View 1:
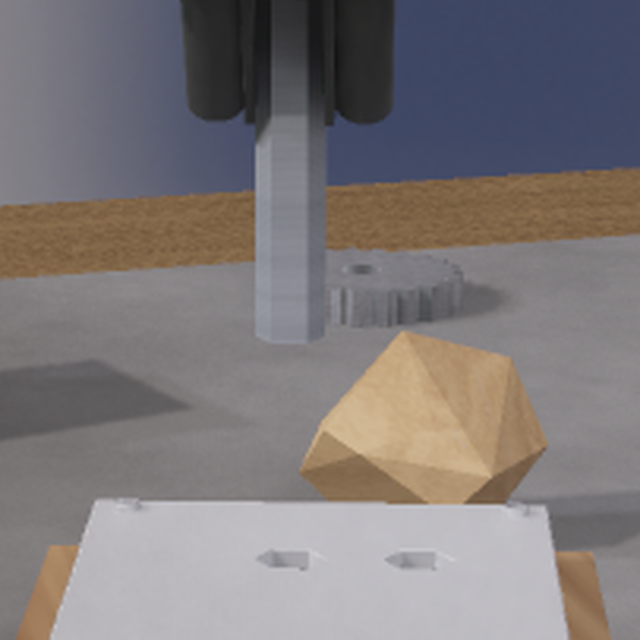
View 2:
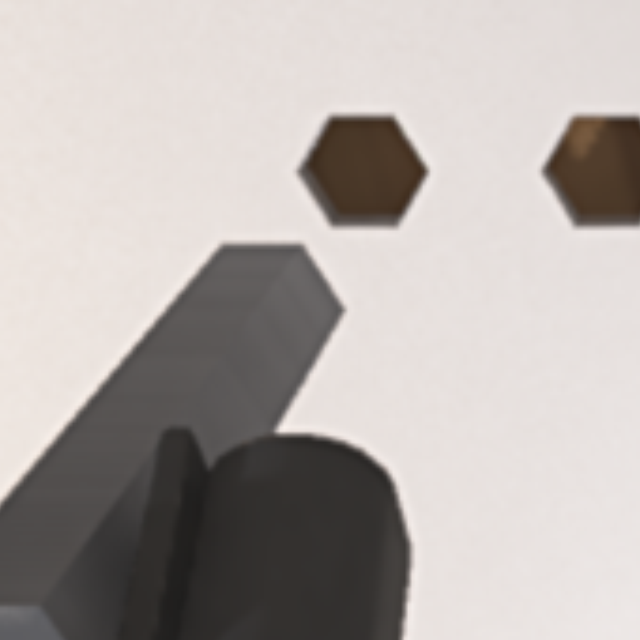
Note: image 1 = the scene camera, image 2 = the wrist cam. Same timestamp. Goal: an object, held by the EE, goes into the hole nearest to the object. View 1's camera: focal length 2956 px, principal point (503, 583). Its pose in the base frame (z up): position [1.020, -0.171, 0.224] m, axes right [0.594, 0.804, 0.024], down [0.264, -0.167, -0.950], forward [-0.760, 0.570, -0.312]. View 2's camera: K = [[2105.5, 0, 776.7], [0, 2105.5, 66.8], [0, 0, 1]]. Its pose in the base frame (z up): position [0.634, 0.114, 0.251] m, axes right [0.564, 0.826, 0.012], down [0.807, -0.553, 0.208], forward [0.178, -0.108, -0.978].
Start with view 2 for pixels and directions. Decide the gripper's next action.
It's lined up and straight, so guide it straight in.
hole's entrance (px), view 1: (289, 558)
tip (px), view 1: (290, 336)
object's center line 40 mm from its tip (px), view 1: (290, 69)
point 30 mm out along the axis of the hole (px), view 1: (290, 369)
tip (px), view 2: (265, 310)
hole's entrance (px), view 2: (363, 171)
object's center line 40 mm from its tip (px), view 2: (71, 584)
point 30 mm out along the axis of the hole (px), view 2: (282, 285)
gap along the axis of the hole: 35.1 mm
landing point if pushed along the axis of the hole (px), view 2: (363, 171)
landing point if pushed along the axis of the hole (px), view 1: (289, 558)
